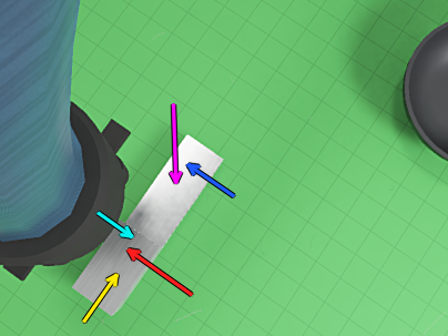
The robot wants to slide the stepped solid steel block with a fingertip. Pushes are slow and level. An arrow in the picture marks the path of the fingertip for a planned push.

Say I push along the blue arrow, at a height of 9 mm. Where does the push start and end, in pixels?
From (233, 195) to (188, 165)

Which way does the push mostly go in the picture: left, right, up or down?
left

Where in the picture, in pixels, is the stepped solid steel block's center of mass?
(139, 240)

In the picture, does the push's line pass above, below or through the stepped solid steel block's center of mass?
Above it

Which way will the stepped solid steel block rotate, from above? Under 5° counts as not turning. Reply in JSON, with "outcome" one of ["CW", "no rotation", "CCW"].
{"outcome": "CCW"}
